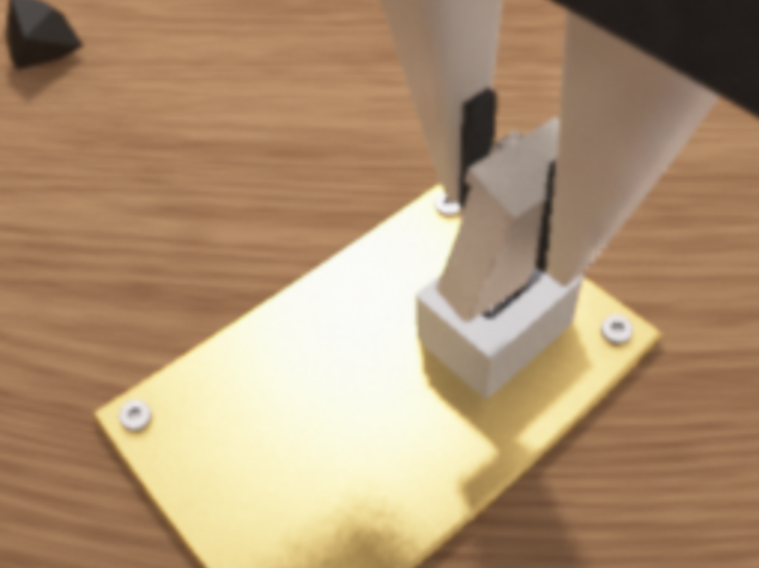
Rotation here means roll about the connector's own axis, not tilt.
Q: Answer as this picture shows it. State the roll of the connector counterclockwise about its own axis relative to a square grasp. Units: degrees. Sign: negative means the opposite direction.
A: -2.9
